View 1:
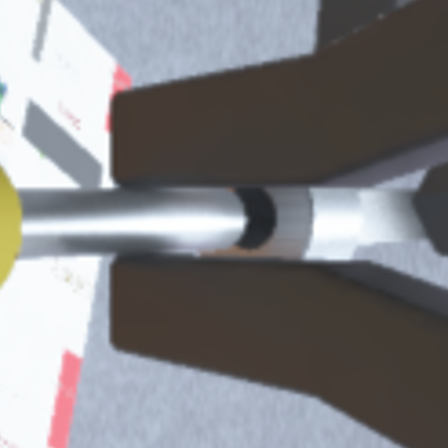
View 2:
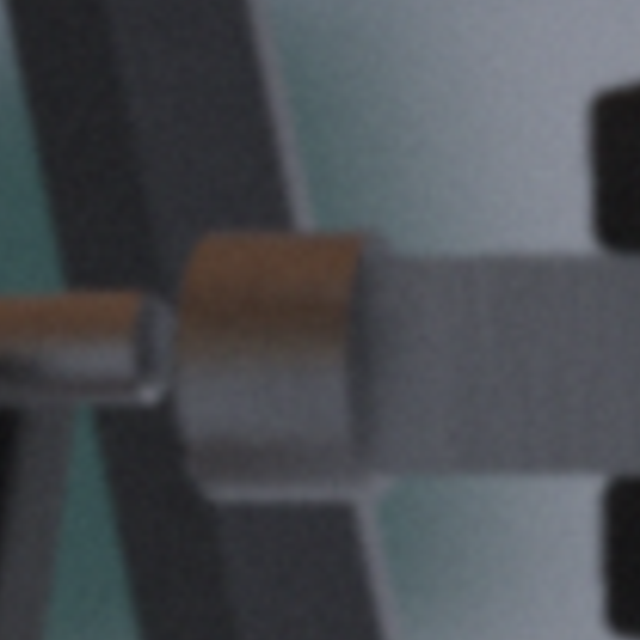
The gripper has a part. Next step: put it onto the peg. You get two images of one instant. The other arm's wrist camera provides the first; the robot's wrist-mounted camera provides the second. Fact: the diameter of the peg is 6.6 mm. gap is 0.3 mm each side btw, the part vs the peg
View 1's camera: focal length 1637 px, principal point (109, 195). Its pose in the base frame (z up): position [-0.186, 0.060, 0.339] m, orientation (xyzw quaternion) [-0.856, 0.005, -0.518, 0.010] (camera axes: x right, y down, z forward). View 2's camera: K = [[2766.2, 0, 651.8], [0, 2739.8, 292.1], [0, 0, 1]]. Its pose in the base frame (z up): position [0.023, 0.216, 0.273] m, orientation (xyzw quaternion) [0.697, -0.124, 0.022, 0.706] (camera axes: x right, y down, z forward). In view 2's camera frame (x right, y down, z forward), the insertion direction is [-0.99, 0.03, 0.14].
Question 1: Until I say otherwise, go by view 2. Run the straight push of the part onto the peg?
No. Move the part 1.3 mm toward the top of the picture. Then push it straight on.
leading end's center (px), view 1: (248, 217)
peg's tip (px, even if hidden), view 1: (223, 218)
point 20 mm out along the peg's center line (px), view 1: (320, 216)
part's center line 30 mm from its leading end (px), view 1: (388, 213)
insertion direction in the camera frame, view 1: [-0.61, 0.00, -0.79]
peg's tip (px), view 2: (166, 345)
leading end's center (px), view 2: (213, 365)
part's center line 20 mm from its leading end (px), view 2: (548, 362)
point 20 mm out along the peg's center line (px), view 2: (500, 336)
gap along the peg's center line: 2.8 mm
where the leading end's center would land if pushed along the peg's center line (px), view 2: (166, 367)
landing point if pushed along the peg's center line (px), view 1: (234, 217)
